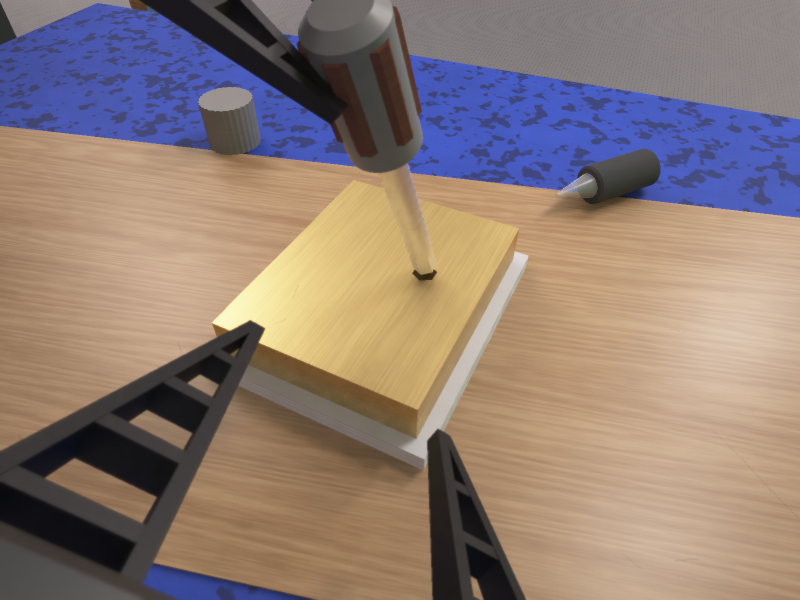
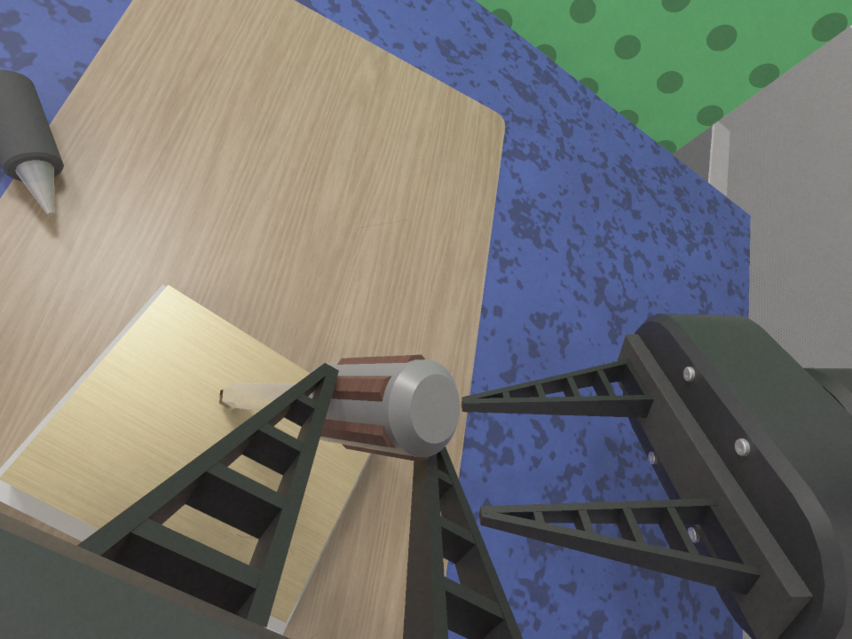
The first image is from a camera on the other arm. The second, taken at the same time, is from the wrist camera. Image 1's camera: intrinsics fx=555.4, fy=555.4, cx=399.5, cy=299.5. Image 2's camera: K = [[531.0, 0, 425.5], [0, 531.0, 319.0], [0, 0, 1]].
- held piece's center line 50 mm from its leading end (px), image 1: (394, 173)
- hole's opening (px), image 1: (424, 272)
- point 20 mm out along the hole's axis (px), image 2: (240, 383)
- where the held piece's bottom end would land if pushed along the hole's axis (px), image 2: (231, 397)
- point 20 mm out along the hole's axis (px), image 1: (426, 228)
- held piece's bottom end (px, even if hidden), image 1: (425, 265)
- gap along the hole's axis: 3.4 mm
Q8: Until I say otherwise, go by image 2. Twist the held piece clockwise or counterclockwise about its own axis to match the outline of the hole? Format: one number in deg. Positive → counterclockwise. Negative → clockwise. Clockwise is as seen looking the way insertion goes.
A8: -2
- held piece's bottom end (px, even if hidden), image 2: (232, 395)
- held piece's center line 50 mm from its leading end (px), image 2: (308, 400)
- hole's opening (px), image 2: (231, 397)
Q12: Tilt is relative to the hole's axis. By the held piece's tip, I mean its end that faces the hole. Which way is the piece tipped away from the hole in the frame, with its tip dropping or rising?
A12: rising
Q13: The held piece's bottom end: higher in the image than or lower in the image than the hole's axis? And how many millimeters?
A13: 0.0 mm
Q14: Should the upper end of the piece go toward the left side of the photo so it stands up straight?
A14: Yes
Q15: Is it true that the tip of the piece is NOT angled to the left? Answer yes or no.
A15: no
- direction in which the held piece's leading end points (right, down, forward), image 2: [-0.67, 0.08, 0.73]
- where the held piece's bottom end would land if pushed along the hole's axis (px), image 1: (424, 272)
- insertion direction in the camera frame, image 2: [-0.44, 0.34, 0.83]
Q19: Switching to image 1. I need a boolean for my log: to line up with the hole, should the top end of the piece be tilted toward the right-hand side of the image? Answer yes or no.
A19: yes
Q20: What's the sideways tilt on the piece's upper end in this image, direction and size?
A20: Left, 11°
